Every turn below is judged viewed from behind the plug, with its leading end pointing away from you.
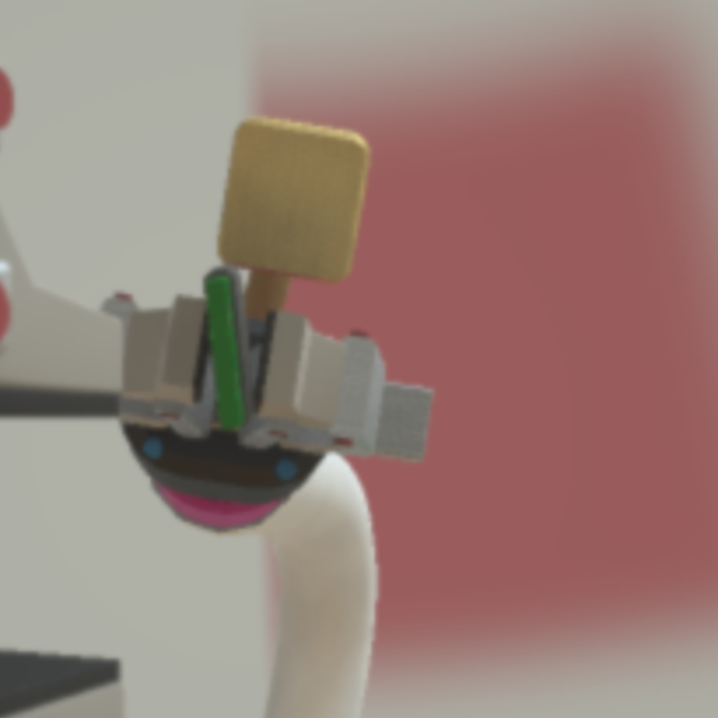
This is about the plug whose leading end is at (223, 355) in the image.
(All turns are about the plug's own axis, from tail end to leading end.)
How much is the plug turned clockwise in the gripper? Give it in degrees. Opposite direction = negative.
+15
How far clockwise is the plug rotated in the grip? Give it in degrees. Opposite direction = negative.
+15
